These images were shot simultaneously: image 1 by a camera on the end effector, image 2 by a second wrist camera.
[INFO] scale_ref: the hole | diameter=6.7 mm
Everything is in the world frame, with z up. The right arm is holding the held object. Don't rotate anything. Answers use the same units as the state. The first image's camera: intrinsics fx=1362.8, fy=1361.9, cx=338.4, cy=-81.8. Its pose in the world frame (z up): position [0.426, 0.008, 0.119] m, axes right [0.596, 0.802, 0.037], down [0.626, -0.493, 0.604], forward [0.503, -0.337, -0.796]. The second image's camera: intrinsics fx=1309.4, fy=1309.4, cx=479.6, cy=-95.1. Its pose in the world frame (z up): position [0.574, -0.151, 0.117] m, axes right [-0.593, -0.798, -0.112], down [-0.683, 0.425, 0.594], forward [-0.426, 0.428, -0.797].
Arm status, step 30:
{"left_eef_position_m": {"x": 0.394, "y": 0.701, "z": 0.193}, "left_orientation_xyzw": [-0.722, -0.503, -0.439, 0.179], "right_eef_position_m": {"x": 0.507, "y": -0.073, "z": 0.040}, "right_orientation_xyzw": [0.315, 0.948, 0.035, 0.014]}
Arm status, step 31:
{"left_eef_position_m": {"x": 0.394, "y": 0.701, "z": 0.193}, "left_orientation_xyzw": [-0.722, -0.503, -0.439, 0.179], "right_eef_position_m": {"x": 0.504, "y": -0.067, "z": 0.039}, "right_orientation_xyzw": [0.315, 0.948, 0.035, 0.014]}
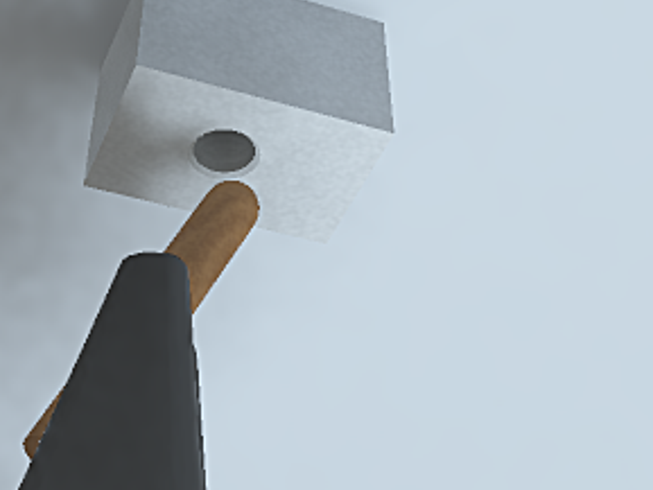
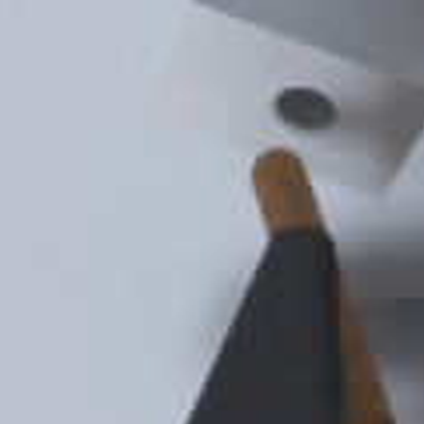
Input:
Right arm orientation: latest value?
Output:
[0.315, 0.948, 0.035, 0.014]
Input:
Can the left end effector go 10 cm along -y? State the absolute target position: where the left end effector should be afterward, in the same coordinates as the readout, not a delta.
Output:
{"x": 0.394, "y": 0.601, "z": 0.193}
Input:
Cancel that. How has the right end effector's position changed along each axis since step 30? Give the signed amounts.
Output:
{"x": -0.003, "y": 0.006, "z": -0.001}
